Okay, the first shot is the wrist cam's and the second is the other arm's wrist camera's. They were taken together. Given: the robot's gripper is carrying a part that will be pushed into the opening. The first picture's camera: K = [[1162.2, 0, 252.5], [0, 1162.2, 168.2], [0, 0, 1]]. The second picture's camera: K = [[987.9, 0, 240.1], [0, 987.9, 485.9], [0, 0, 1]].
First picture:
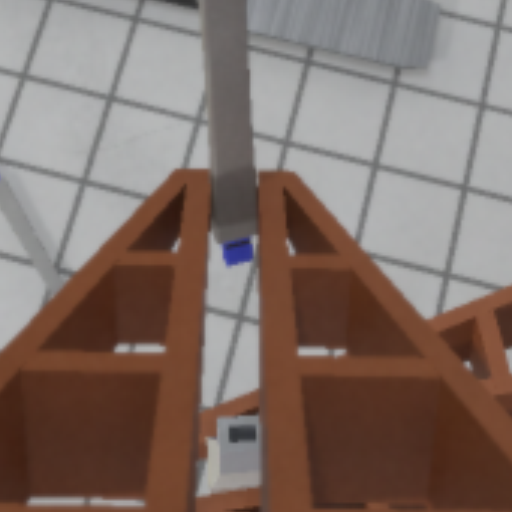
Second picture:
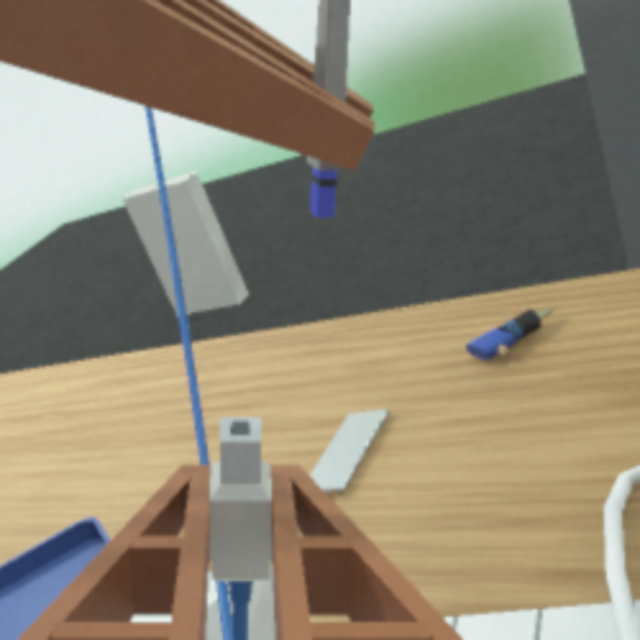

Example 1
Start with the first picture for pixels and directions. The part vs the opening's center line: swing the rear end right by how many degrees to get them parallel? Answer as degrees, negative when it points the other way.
3

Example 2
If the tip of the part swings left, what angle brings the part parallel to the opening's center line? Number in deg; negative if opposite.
3

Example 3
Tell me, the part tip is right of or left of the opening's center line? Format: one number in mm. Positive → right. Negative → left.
-1.2

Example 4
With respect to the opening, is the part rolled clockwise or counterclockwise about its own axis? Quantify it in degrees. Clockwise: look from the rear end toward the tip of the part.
Unclear from this view: probably between 2° clockwise and 26° counterclockwise. A closer look or another angle would help.

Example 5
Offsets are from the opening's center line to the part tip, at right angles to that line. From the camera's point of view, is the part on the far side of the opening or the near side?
The far side

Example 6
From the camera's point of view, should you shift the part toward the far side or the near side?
The near side

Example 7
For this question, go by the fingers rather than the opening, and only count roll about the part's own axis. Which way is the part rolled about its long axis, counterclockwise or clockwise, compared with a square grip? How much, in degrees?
Unclear from this view: probably between 8° clockwise and 20° counterclockwise. A closer look or another angle would help.

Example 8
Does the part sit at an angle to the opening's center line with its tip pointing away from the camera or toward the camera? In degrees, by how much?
toward, 1°

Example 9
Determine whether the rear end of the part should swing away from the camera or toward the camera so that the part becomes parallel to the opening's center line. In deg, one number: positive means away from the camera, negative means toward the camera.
-1

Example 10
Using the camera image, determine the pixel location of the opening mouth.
(242, 433)

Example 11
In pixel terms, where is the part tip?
(237, 257)

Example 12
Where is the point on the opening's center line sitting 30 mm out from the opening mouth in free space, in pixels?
(245, 320)

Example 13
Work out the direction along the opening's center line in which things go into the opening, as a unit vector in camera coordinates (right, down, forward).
[-0.02, 0.66, 0.75]

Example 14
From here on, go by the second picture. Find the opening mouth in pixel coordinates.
(240, 428)

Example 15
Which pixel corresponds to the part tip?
(322, 214)

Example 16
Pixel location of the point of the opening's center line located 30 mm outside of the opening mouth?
(240, 214)

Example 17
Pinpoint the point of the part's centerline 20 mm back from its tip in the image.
(332, 39)

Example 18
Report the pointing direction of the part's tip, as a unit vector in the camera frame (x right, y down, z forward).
[-0.02, 0.88, 0.48]

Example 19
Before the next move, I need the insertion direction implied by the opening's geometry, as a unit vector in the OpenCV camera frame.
[0.00, 0.86, 0.51]

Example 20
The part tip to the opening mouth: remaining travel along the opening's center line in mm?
30.0 mm

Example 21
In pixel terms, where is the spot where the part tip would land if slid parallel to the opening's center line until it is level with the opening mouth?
(313, 428)

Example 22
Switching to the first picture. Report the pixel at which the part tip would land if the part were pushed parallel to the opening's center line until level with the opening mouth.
(236, 374)
